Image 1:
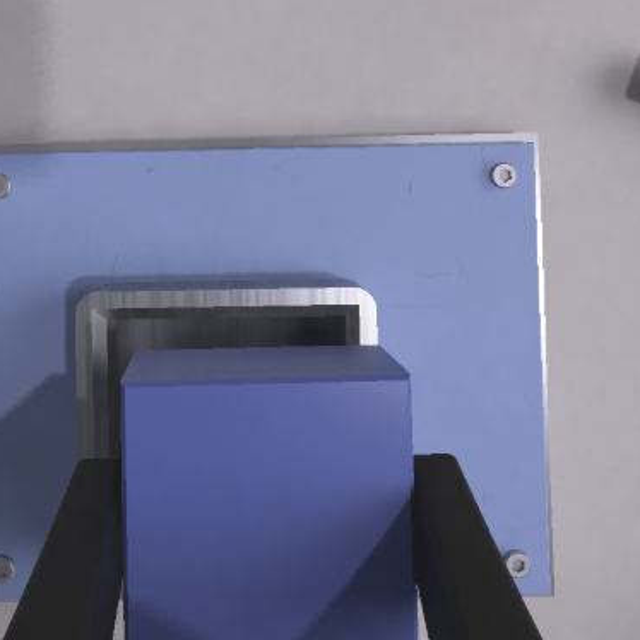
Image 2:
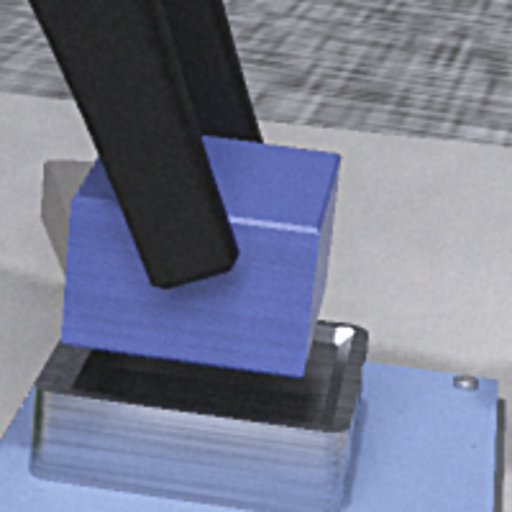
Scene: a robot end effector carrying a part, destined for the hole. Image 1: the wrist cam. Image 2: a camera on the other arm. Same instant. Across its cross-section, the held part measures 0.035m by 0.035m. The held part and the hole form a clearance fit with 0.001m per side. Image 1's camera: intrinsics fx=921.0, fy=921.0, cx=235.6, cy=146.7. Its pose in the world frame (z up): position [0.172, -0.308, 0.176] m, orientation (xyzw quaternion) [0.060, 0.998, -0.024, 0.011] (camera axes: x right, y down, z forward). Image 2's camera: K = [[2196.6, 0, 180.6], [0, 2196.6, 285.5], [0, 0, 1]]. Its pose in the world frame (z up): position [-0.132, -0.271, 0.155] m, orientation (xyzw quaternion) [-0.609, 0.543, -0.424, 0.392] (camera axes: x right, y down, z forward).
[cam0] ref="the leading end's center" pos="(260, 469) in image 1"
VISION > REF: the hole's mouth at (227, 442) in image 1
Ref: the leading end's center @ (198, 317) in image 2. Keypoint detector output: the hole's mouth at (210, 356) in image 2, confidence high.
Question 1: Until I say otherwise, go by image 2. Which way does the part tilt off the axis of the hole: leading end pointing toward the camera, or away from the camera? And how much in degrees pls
3° away

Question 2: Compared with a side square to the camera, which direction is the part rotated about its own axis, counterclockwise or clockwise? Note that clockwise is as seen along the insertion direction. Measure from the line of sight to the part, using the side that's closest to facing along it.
clockwise

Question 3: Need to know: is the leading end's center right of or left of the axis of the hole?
left

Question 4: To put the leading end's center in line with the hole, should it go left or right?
right
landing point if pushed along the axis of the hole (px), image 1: (260, 454)
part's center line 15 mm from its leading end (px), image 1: (265, 505)
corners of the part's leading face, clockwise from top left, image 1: (140, 354), (374, 348), (380, 586), (144, 593)
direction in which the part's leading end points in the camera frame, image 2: [-0.08, 0.92, 0.38]
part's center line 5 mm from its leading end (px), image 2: (201, 286)
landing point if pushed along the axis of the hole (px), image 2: (193, 366)
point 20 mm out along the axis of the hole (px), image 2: (222, 232)
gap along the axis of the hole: 7.9 mm
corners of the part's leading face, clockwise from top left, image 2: (108, 262), (321, 291), (298, 378), (65, 345)
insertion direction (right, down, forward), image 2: [-0.09, 0.94, 0.33]

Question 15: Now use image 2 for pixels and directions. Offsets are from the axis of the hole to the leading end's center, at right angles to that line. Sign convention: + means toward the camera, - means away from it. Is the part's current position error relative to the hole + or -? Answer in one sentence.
The error is +.
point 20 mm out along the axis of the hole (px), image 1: (222, 484)
